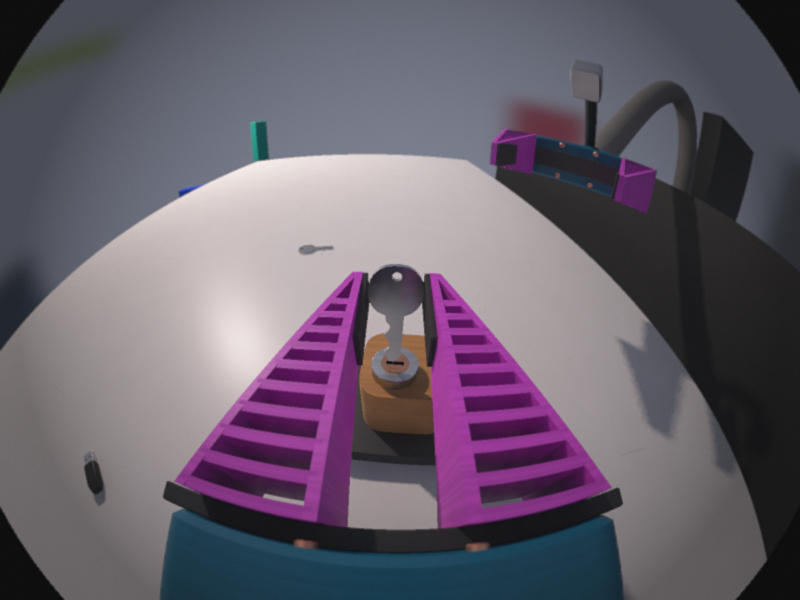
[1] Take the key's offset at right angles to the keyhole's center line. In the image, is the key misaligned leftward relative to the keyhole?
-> Yes
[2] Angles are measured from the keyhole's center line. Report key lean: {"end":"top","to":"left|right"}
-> {"end":"top","to":"right"}
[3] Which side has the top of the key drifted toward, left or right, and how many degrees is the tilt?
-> Right, 2°
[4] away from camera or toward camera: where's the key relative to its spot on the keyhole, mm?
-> toward camera, 2.3 mm
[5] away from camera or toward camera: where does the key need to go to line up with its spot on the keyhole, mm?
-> away from camera, 2.3 mm
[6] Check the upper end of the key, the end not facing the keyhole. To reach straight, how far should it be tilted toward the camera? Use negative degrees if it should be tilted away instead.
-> 10°
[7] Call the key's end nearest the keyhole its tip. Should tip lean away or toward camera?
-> away
